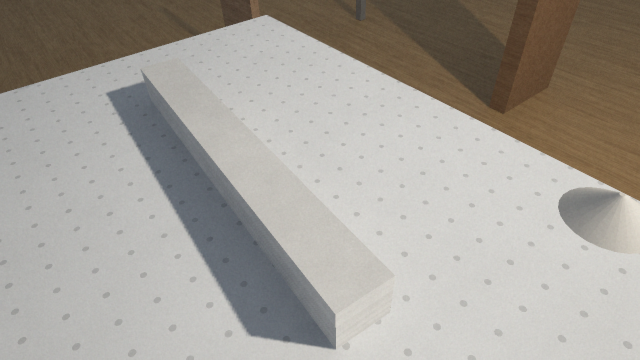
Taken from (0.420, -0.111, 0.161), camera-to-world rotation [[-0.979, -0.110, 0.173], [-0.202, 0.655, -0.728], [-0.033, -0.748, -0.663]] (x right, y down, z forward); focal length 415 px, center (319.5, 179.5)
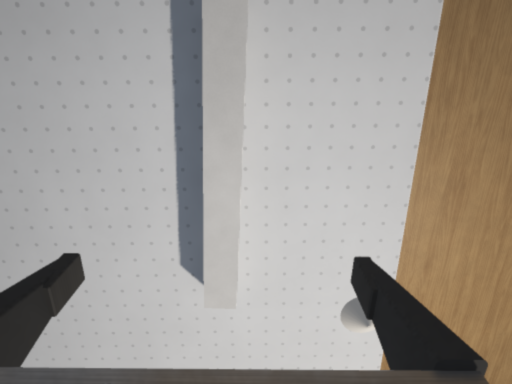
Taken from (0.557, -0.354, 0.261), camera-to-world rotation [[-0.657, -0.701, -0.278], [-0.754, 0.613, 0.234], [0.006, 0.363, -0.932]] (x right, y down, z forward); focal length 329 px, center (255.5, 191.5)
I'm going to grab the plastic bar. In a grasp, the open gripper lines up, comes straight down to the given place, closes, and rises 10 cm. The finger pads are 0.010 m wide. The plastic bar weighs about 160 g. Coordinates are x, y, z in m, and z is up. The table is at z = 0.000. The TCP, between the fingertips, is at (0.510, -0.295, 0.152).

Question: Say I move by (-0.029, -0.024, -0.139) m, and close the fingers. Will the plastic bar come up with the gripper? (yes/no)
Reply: no

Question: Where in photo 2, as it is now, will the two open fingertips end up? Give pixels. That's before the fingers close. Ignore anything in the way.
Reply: (216, 172) and (348, 174)
